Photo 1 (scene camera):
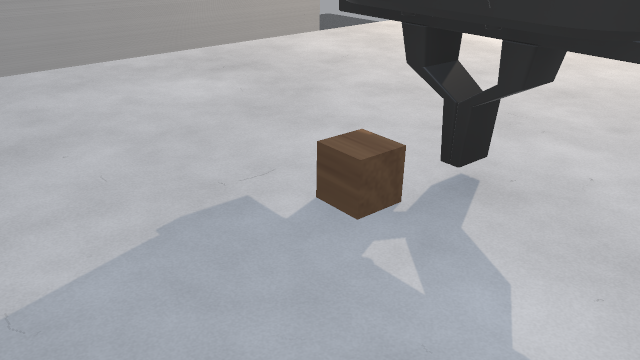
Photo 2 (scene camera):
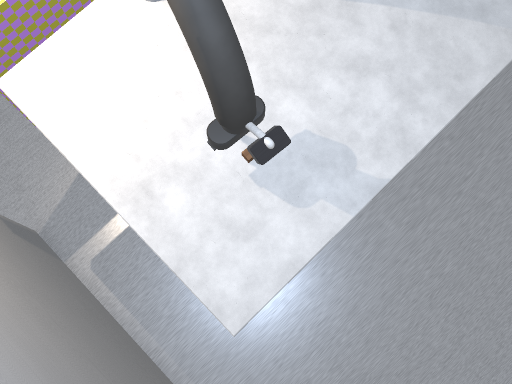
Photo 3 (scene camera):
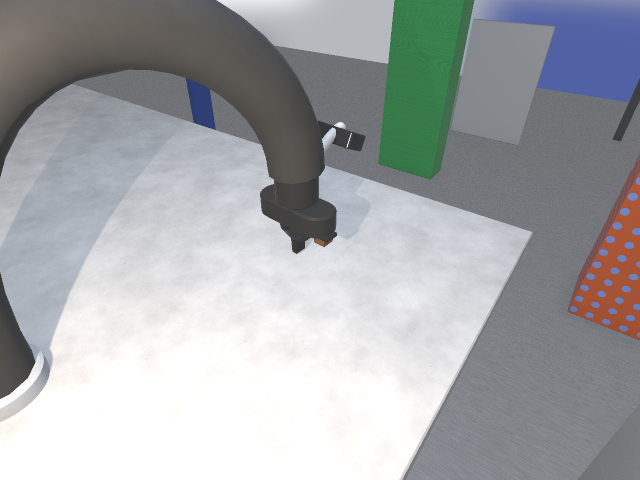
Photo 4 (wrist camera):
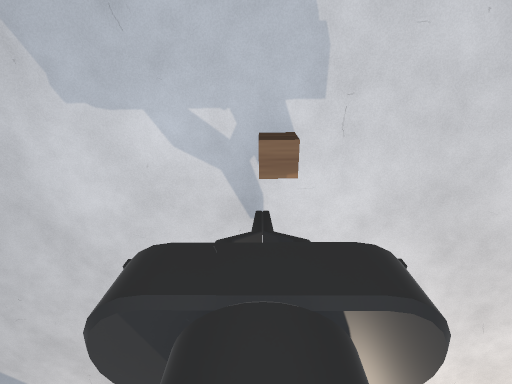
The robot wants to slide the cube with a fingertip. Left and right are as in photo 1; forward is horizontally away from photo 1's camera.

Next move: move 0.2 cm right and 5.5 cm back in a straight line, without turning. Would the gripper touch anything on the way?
No.
